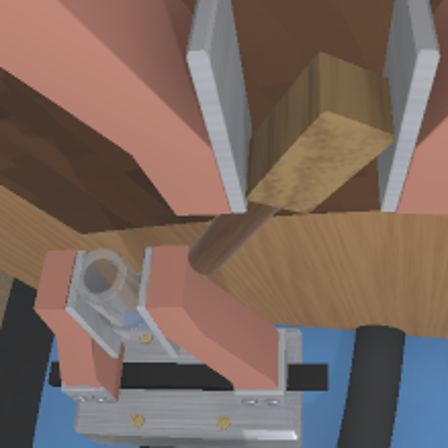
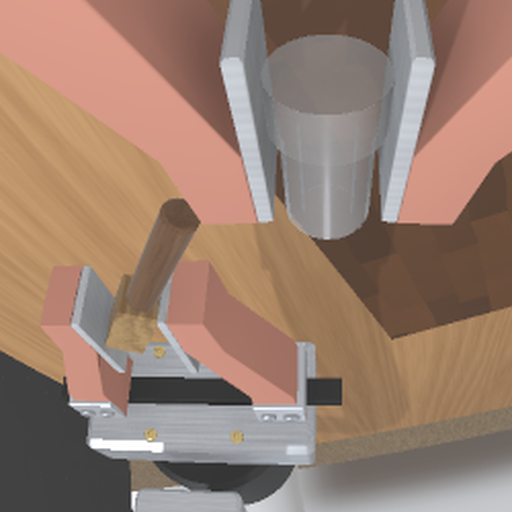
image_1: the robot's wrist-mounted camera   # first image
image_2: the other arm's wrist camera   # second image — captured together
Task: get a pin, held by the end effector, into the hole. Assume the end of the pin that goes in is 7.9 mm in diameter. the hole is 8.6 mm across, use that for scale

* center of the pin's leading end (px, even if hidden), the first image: (204, 259)
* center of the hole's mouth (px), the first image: (99, 274)
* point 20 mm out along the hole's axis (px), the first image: (64, 240)
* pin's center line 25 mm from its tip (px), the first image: (245, 212)
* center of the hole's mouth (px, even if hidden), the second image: (327, 206)
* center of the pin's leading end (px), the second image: (181, 213)
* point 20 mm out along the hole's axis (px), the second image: (327, 265)
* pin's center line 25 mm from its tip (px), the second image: (152, 273)
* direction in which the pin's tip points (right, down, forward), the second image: [0.48, -0.32, -0.82]
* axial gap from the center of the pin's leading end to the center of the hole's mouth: 3.3 mm
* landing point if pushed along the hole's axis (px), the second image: (177, 202)
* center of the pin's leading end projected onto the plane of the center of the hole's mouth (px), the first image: (206, 265)
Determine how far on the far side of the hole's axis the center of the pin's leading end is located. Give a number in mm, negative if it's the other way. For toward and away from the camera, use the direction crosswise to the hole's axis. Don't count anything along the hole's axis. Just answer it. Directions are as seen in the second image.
7.6
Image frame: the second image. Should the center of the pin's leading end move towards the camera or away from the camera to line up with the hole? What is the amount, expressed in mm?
7.6 mm towards
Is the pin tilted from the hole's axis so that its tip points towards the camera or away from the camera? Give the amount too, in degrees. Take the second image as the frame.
7 degrees towards
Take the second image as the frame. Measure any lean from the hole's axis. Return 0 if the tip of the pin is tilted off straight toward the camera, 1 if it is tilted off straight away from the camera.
0
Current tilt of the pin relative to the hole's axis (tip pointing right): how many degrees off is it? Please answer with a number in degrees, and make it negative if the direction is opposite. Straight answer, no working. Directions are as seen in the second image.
28
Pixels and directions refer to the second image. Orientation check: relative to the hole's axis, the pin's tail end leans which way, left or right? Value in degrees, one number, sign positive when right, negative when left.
-28
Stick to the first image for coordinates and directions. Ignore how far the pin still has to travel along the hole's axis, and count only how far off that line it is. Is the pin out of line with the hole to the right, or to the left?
right
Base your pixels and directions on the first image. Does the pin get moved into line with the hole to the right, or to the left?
left
